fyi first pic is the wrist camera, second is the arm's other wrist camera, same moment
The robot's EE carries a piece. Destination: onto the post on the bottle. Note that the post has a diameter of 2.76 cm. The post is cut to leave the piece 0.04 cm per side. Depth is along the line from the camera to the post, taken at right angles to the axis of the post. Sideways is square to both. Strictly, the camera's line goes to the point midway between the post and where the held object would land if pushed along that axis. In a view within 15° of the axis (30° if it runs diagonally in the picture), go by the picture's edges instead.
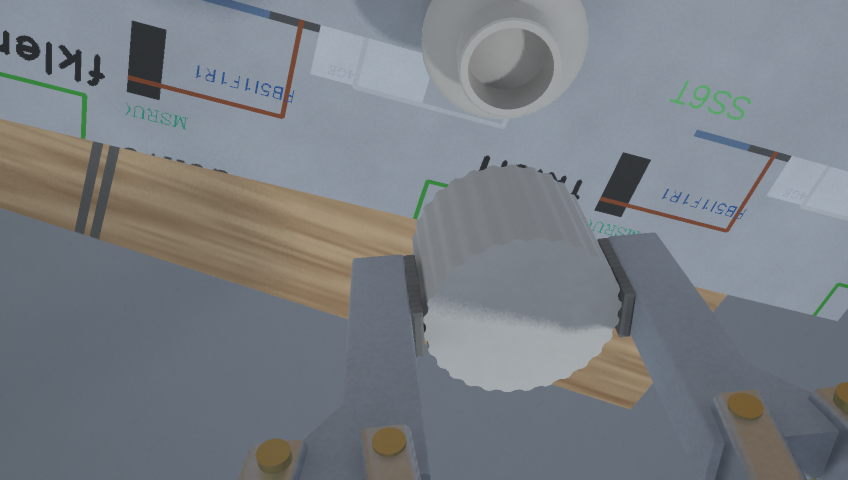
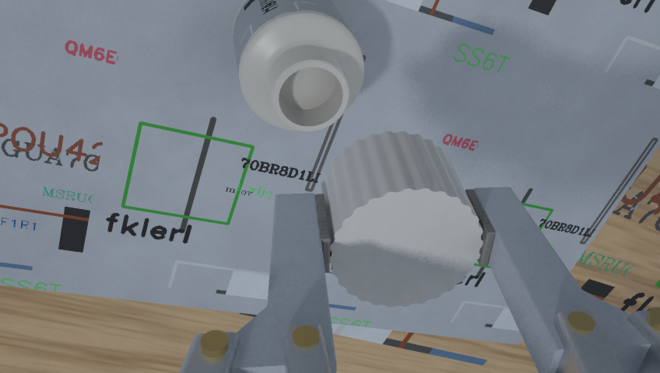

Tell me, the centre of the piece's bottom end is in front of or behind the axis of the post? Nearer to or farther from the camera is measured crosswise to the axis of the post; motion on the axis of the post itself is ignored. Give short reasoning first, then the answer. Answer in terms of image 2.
Image 2: leading end at [387, 190], post at [311, 97]
Image 1: leading end at [498, 241], post at [510, 70]
Let g be the gap along the axis, d the offset away from image 2's camera, and s the offset to the right in image 2
s ≈ 10.3 mm
In image 2 it looks 28.2 mm out along the axis: 0.46 g + 0.89 d - 0.05 s = 28.2
In image 1 it looks 31.2 mm out along the axis: 0.4 g - 0.91 d + 0.13 s = 31.2
Solving: g = 68.0 mm, d = -2.9 mm
=> in front
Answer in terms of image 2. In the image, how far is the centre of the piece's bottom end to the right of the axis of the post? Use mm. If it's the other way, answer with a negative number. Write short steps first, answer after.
Leading end at [387, 190], post at [311, 97]
Gap along the axis ≈ 68.4 mm
Pushed straight on, it lands at [335, 78]
Its miss has a component of 29.8 px to the right
Scale that way ≈ 2.89 px/mm
Offset = 29.8 / 2.89 = 10.3 mm
=> +10.3
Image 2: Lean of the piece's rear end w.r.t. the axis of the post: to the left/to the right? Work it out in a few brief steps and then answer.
Leading end at [387, 190]
20 mm back along its center line: [403, 240]
If it were straight, that would be at [411, 239]
The difference has a component of 7.9 px to the left
At about 4.47 px/mm, that's 7.9 / 4.47 = 1.8 mm
Its rear end leans asin(1.8 / 20) = 5° that way, so its leading end points to the right
=> left
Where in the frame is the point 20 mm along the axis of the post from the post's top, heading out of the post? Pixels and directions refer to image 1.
[518, 102]
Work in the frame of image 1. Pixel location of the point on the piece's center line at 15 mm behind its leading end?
[512, 288]
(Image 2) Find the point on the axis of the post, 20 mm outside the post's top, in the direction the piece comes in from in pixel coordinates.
[321, 124]
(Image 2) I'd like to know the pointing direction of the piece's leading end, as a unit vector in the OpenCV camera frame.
[-0.09, -0.56, 0.82]
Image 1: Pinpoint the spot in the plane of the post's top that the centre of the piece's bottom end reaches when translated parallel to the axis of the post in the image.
[478, 94]
